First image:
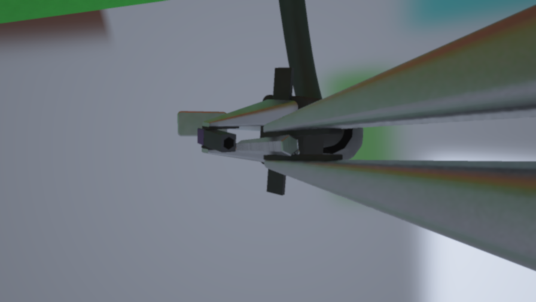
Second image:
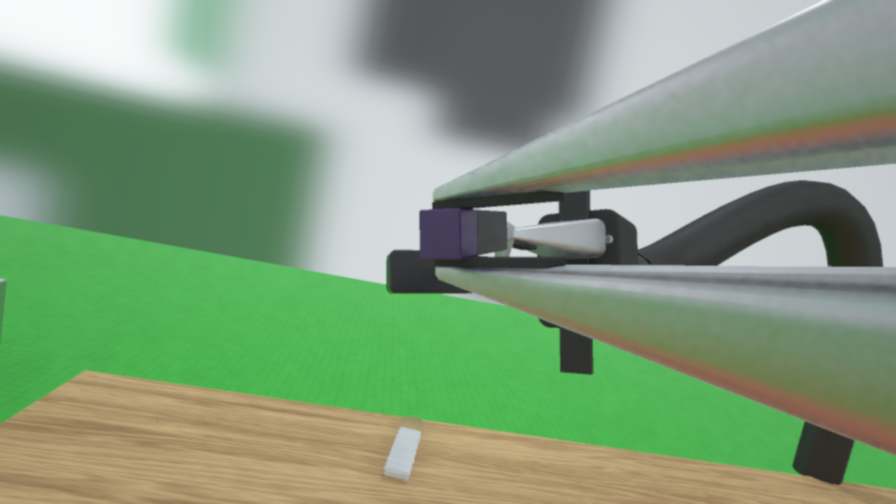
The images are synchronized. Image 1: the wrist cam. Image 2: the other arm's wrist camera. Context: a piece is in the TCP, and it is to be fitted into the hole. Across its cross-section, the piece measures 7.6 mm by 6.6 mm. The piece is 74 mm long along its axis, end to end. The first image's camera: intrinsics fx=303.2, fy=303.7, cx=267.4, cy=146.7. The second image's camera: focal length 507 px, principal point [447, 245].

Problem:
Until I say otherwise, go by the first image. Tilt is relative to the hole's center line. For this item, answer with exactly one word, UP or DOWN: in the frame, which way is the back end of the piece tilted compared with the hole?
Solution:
UP

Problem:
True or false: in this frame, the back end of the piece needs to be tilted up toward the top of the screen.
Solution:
False

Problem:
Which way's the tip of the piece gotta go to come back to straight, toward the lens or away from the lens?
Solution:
Toward

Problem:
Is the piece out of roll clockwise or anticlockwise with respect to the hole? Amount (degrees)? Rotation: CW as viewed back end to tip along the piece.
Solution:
4° anticlockwise

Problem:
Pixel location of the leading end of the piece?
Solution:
[241, 146]

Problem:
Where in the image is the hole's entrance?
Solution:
[228, 143]

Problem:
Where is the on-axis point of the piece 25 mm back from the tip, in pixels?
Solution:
[253, 146]

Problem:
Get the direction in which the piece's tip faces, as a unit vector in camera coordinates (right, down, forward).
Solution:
[-0.32, 0.00, 0.95]

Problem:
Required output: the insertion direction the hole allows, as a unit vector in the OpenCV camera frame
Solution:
[-0.57, -0.16, 0.80]

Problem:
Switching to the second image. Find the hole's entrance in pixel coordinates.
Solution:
[490, 230]

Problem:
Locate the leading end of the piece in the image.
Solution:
[505, 231]

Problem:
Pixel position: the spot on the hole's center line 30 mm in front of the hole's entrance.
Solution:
[515, 229]

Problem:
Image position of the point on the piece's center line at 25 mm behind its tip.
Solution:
[503, 241]

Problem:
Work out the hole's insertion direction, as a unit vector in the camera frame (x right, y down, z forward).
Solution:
[-0.37, 0.05, -0.93]

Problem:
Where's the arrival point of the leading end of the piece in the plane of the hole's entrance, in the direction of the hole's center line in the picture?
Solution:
[490, 232]

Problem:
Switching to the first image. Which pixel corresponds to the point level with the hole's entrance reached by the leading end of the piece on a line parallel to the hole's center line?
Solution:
[229, 142]
